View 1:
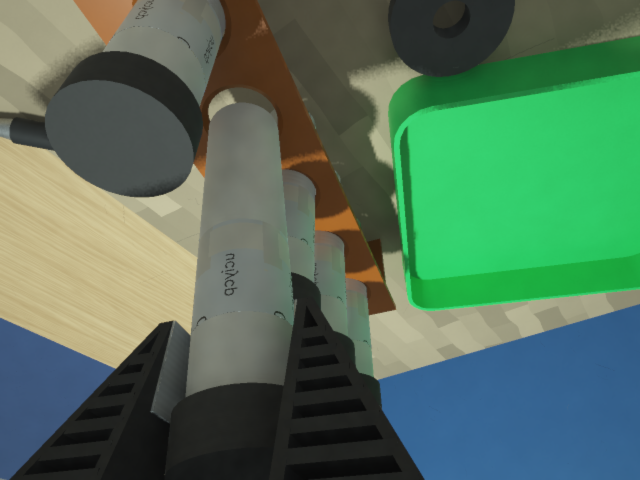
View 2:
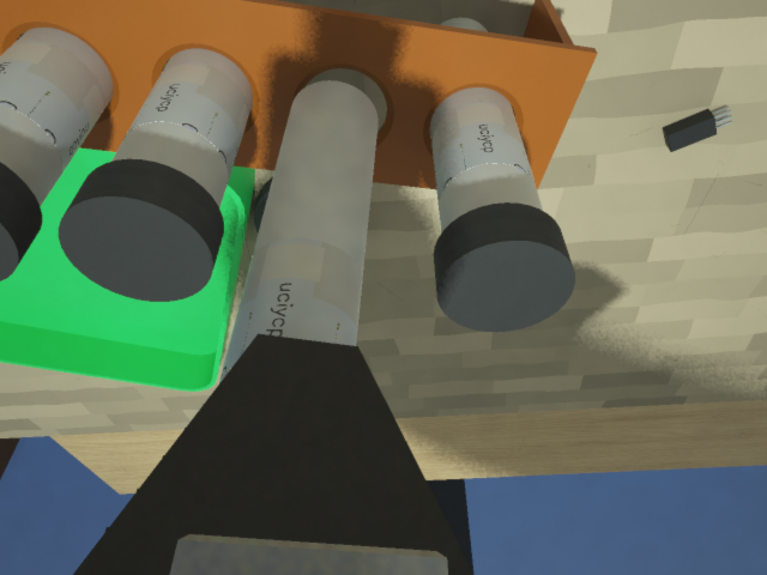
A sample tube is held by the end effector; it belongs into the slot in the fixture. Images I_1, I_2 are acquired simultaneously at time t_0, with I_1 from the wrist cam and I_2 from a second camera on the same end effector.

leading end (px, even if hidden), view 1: (244, 131)
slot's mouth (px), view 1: (242, 121)
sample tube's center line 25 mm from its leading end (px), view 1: (244, 177)
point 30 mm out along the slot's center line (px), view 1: (231, 176)
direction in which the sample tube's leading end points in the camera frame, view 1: [-0.11, -0.74, 0.66]
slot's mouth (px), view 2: (343, 113)
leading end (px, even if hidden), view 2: (334, 117)
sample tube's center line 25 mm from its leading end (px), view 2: (323, 178)
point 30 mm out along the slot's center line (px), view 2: (337, 177)
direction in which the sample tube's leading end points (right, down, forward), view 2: [0.06, -0.80, 0.60]
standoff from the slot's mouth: 3.0 mm
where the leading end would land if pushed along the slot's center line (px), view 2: (335, 112)
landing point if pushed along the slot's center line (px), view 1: (244, 126)
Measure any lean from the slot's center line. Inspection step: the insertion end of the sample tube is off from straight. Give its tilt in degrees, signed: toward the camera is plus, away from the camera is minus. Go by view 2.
5.9°
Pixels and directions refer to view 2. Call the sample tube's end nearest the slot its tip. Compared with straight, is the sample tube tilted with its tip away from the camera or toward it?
It's tilted with its tip toward the camera.
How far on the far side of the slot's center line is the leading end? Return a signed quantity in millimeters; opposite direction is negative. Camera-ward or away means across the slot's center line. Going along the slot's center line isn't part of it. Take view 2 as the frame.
-0.2
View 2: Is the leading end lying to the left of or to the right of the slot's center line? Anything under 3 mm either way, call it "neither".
neither
